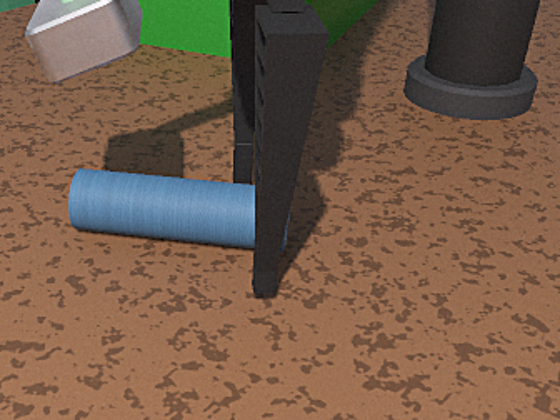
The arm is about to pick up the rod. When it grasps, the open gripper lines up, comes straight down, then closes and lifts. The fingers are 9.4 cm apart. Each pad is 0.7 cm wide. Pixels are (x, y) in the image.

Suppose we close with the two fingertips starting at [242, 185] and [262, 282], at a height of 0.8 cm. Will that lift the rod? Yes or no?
Yes
